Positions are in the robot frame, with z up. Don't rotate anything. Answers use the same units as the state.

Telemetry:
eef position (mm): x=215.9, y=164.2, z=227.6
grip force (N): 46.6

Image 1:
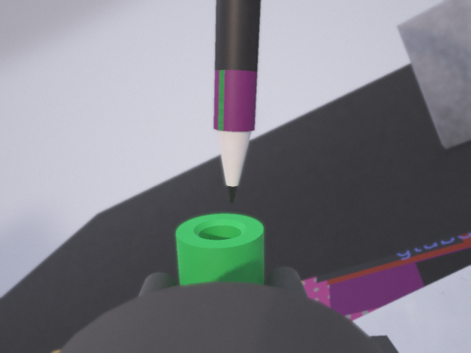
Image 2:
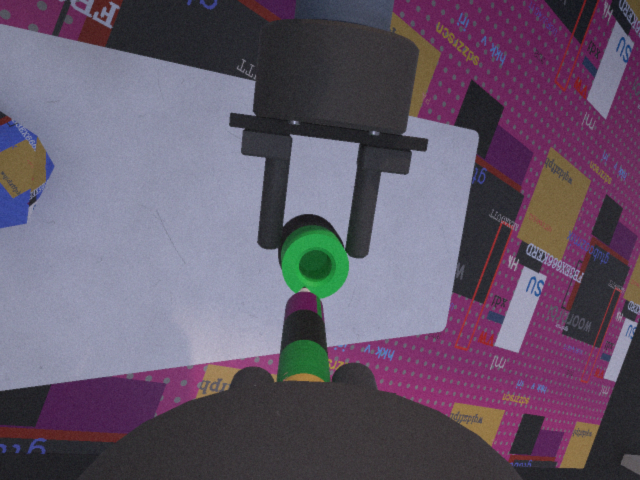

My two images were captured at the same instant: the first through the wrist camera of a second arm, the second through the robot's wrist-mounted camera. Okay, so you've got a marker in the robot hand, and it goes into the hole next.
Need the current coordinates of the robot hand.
x=215.9, y=164.2, z=227.6

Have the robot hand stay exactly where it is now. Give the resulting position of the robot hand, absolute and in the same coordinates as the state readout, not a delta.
x=215.9, y=164.2, z=227.6
